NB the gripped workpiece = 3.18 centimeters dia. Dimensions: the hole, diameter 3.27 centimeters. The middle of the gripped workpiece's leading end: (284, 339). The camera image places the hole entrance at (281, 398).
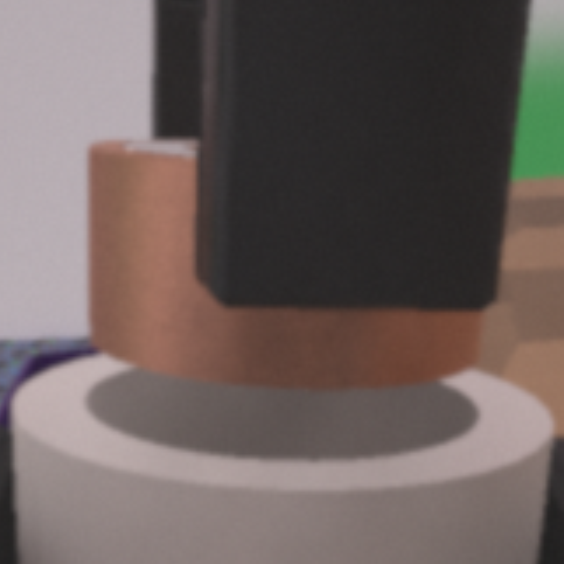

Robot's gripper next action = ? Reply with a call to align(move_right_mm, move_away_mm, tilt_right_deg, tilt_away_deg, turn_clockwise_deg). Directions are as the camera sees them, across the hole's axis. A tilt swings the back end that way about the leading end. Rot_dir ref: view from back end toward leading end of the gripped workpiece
align(0.0, 0.1, -1, 0, 0)
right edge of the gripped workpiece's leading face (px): (477, 349)
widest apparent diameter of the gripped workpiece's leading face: 391 px
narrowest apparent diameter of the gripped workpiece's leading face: 84 px
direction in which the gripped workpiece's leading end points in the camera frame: [-0.05, 0.95, 0.32]
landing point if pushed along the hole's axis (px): (282, 399)
